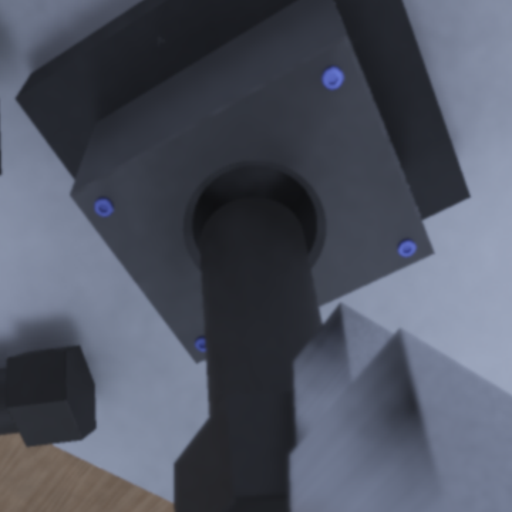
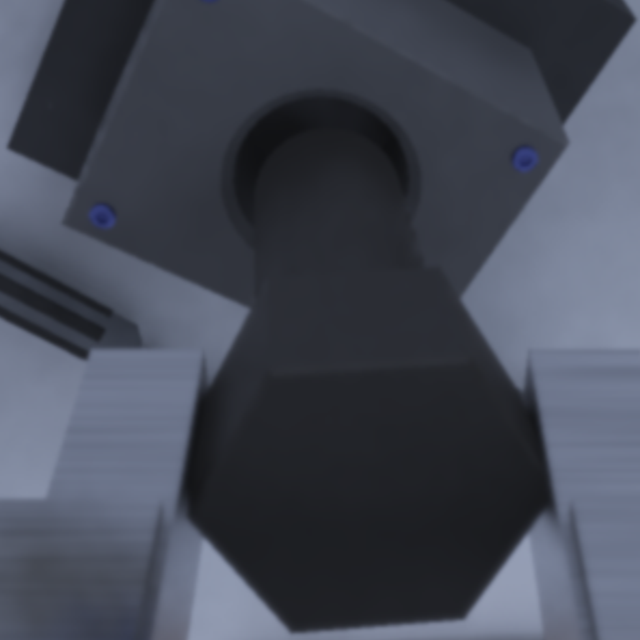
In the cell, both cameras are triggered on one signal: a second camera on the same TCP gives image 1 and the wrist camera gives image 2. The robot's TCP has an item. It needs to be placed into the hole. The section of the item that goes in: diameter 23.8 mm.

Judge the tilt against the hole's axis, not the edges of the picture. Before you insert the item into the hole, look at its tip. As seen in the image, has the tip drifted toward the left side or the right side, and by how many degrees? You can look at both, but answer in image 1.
The left side, 3 degrees
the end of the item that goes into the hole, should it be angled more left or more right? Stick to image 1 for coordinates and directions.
right
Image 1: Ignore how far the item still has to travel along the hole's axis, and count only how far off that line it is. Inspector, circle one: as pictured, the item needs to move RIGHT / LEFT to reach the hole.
Right
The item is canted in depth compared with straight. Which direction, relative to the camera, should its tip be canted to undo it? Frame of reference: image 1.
Away from the camera
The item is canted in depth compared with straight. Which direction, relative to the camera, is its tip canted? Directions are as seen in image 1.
Toward the camera
